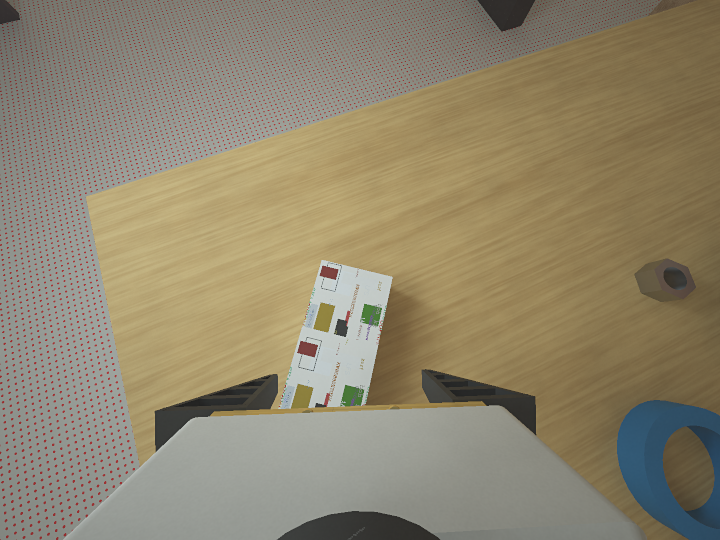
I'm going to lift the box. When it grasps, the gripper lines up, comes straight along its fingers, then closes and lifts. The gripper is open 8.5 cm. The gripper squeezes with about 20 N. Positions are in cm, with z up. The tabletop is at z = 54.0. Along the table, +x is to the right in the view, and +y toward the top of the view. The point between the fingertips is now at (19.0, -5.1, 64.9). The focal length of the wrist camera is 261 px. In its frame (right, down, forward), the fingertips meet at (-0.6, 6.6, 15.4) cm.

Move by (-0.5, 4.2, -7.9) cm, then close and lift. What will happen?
It's held firmly, and lifts cleanly.

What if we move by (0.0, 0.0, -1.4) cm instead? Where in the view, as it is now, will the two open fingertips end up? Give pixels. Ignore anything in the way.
(283, 379) and (416, 375)

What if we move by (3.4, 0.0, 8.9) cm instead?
(318, 436) and (630, 423)
